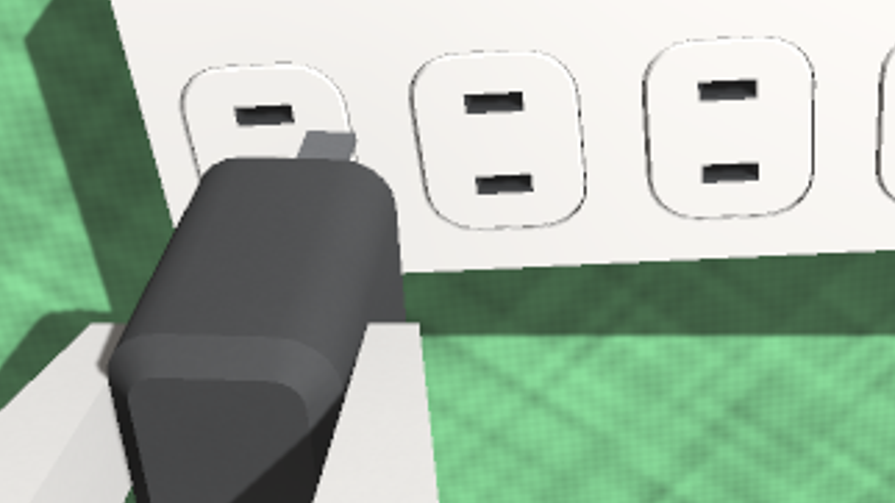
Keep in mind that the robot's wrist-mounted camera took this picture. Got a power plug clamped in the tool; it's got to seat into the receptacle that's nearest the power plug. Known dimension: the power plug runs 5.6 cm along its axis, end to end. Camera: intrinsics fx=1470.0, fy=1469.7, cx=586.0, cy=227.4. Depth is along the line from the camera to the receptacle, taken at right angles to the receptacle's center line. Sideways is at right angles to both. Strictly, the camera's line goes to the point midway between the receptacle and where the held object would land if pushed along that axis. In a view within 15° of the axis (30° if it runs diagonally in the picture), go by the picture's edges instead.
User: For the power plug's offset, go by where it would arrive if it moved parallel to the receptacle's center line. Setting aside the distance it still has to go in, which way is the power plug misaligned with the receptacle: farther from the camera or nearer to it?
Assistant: Nearer
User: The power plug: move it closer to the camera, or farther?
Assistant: Farther
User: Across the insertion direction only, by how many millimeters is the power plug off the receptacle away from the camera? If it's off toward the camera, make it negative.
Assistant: -4.3 mm
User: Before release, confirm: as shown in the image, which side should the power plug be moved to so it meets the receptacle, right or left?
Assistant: Left
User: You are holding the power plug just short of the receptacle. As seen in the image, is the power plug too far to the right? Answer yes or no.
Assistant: Yes
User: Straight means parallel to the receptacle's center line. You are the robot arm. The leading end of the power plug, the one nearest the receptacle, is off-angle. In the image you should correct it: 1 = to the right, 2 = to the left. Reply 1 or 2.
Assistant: 2
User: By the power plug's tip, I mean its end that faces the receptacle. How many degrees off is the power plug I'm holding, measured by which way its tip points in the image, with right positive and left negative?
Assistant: 2°
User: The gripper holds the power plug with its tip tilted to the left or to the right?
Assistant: The tip is tilted to the right.
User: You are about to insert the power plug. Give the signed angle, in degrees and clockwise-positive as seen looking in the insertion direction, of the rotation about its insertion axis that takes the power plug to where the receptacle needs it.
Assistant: -4°
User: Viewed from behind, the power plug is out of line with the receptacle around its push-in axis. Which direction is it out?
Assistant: Clockwise
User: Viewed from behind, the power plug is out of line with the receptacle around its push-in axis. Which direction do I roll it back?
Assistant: Counterclockwise
